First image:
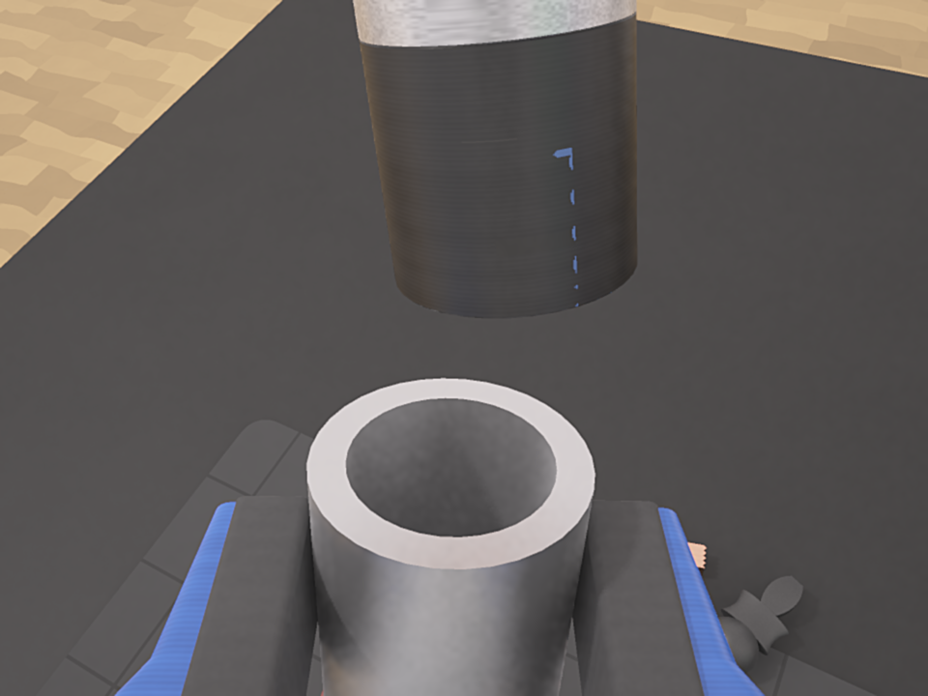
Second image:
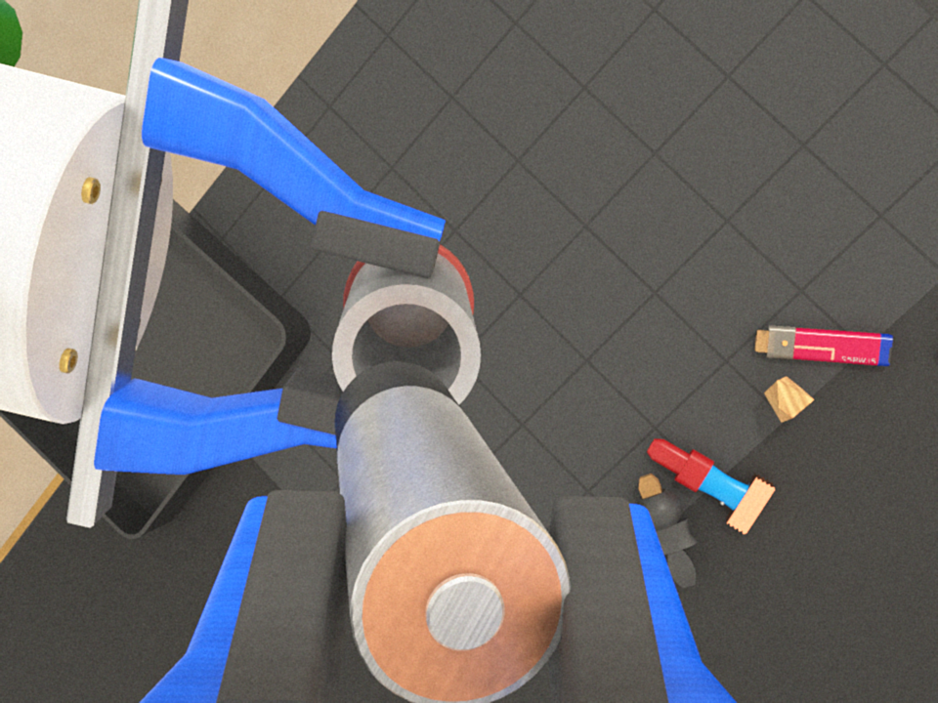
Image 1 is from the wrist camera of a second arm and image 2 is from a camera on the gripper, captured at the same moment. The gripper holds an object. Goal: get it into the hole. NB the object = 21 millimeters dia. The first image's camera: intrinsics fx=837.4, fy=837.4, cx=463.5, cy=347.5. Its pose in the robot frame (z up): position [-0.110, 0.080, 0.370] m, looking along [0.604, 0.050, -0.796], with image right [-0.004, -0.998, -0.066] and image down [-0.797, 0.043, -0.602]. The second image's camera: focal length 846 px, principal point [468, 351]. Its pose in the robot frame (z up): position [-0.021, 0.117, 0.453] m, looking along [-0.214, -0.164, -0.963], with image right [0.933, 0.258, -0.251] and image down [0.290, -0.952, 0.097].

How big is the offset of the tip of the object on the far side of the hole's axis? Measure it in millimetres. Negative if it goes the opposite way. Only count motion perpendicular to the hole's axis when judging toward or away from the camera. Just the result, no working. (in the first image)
0
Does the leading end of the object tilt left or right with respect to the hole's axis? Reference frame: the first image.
right
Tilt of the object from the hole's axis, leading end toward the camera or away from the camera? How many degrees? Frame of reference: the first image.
toward, 4.4°
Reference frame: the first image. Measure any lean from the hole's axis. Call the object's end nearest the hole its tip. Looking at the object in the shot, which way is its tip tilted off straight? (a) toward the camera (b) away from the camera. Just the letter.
a
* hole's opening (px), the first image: [451, 460]
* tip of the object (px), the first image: [515, 268]
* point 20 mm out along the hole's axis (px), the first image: [459, 288]
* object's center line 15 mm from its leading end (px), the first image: [501, 92]
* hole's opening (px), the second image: [406, 356]
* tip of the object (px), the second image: [395, 420]
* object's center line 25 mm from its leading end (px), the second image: [411, 463]
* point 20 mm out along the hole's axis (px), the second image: [405, 390]
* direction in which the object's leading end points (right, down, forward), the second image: [-0.17, -0.17, 0.97]
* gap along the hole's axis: 23 mm
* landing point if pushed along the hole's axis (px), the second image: [398, 378]
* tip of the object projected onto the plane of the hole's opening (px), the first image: [498, 465]
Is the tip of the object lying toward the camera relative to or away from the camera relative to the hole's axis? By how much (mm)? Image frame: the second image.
away, 5 mm
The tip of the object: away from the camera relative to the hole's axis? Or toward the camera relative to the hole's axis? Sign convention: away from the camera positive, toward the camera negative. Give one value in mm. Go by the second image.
+5
